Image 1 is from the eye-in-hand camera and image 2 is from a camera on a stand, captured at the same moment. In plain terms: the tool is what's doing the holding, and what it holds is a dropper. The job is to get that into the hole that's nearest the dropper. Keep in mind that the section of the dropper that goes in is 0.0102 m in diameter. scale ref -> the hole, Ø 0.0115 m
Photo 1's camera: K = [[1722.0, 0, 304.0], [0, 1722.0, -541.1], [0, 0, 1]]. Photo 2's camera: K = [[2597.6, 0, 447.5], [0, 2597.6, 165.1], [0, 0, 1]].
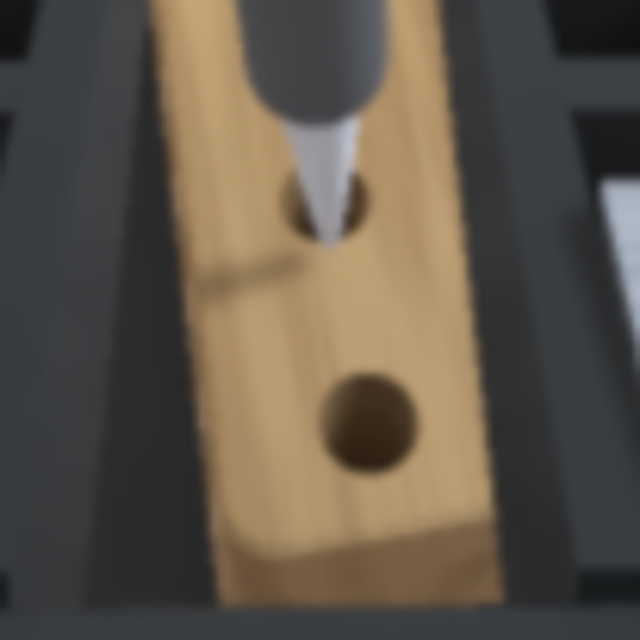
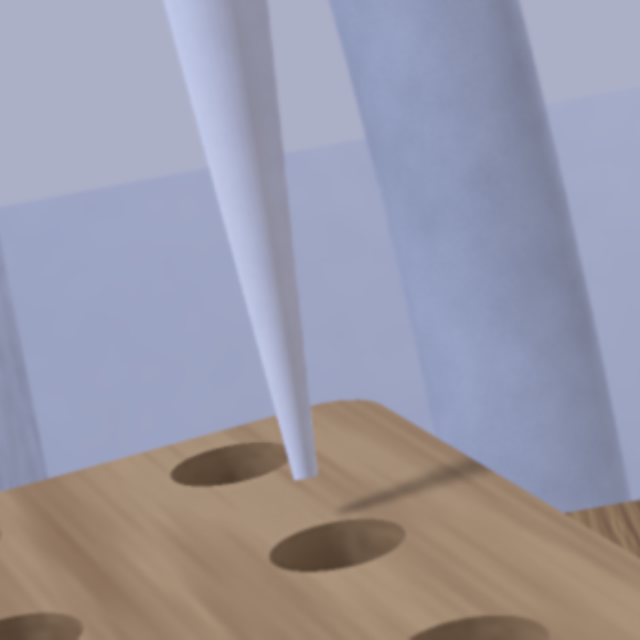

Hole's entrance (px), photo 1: (324, 200)
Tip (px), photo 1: (329, 241)
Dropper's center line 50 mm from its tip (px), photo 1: (316, 61)
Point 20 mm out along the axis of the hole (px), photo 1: (323, 101)
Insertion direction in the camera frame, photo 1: [0.02, 0.83, 0.55]
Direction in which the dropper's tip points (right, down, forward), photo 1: [0.04, 0.69, 0.72]
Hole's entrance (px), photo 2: (337, 544)
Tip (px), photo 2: (305, 477)
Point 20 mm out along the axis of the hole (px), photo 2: (296, 314)
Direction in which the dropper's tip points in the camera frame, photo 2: [0.18, 0.98, -0.01]
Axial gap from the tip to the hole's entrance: 3.7 mm
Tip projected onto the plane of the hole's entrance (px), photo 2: (313, 517)
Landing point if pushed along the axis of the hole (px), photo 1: (330, 259)
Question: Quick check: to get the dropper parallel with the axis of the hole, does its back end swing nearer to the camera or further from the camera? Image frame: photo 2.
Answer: Nearer
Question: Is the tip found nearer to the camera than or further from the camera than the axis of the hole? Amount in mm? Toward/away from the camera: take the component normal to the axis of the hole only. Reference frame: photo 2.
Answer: Further, 7.7 mm
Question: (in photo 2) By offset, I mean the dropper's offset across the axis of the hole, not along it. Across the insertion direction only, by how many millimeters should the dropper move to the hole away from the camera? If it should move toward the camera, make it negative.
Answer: -7.7 mm
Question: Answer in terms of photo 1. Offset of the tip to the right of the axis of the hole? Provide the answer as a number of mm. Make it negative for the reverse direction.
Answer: 0.5
